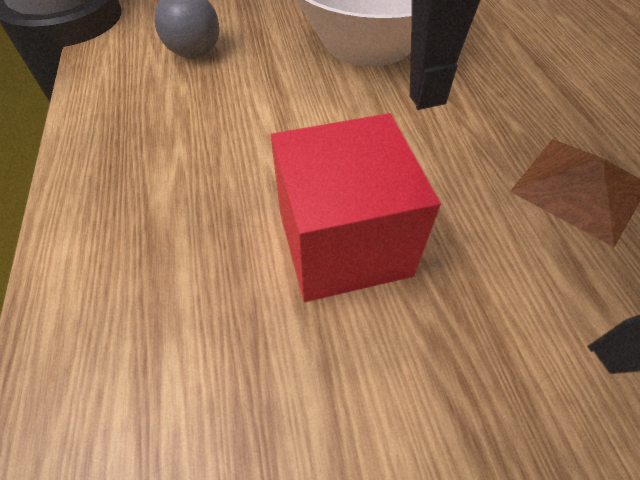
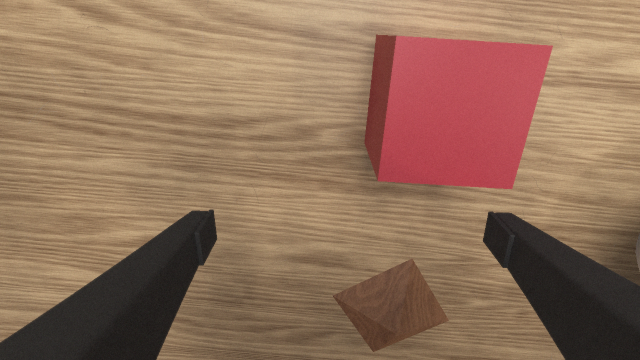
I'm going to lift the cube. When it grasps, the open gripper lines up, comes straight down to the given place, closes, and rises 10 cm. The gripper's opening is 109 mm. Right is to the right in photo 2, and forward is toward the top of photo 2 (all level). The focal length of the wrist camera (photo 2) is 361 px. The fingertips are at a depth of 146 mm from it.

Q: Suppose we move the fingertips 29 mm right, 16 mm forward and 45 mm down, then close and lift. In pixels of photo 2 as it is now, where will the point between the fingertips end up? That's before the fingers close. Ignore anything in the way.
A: [402, 153]

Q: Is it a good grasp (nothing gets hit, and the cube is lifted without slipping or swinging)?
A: Yes

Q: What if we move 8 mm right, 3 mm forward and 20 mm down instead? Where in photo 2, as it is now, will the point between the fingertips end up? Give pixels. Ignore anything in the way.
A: [365, 196]

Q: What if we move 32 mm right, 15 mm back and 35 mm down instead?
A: [408, 216]

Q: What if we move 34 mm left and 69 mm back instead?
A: [274, 351]

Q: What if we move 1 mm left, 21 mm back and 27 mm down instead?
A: [343, 236]

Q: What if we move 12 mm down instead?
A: [348, 211]

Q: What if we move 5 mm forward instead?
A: [350, 215]

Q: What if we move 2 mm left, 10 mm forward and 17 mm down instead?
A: [343, 186]

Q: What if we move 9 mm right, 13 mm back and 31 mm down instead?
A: [362, 217]
